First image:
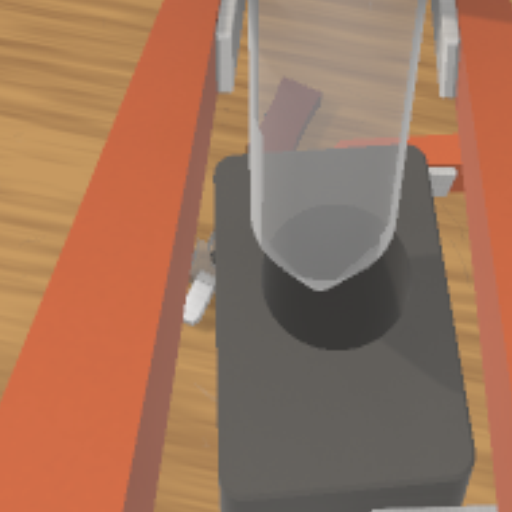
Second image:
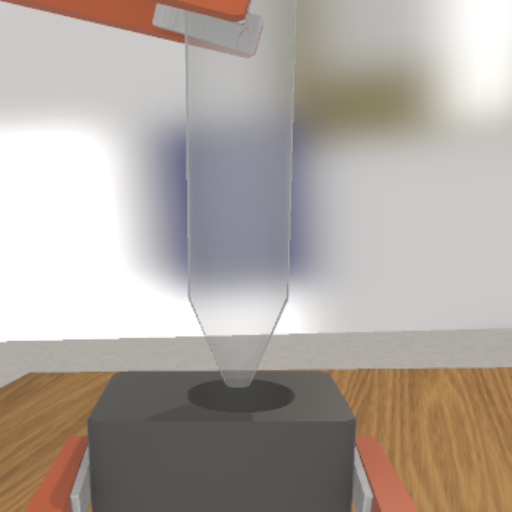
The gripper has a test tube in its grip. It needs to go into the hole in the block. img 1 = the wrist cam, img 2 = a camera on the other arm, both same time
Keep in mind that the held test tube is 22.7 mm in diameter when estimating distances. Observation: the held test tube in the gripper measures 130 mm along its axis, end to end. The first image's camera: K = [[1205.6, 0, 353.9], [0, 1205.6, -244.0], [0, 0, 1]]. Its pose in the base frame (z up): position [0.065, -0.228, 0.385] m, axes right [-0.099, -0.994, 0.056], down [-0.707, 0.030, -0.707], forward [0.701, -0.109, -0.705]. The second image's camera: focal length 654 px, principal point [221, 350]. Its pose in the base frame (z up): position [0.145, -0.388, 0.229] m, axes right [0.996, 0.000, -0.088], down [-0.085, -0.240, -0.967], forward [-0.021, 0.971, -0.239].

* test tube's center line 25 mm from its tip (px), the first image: [325, 193]
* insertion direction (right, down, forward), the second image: [0.00, 0.97, 0.24]

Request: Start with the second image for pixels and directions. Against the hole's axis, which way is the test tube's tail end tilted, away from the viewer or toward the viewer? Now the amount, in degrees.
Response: 0 degrees
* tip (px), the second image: [237, 384]

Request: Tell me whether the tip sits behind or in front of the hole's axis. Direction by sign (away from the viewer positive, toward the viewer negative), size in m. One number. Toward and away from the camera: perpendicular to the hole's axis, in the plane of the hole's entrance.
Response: 0.003

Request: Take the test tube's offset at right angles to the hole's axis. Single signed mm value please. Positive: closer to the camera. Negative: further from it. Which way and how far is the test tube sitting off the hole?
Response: -3
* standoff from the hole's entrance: 0.002 m
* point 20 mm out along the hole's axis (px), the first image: [341, 210]
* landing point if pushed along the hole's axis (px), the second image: [237, 390]
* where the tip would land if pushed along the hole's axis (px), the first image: [319, 278]
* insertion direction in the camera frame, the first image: [-0.05, 0.77, 0.64]
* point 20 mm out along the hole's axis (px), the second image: [241, 308]

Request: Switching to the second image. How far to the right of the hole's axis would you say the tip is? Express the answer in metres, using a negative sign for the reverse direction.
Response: -0.001

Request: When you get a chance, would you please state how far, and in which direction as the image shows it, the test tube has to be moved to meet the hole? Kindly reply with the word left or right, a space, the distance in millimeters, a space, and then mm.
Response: right 1 mm
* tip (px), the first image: [319, 273]
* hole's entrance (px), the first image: [336, 273]
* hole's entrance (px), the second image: [240, 394]

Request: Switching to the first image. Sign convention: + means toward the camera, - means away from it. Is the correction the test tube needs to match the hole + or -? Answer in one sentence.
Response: The correction is -.

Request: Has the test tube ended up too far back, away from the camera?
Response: No

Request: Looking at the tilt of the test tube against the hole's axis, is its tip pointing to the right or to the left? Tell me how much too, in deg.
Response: 0 degrees
